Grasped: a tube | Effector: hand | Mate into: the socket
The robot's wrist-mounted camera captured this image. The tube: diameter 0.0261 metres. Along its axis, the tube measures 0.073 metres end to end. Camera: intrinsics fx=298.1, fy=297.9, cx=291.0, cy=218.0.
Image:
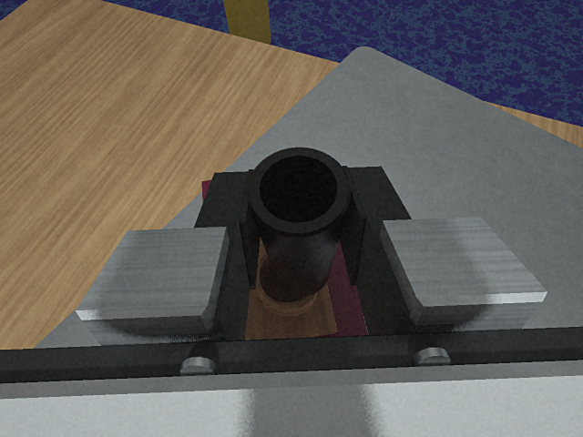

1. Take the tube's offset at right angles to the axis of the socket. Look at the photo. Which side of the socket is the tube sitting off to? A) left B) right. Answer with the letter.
B
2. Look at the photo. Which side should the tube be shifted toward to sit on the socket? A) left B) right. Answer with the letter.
A
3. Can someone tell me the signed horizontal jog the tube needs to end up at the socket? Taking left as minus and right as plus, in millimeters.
-7.8 mm
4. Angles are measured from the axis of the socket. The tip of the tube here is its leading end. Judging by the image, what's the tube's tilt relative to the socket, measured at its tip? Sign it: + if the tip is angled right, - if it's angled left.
2°
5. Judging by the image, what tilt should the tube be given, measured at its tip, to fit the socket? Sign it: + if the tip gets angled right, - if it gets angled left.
-2°
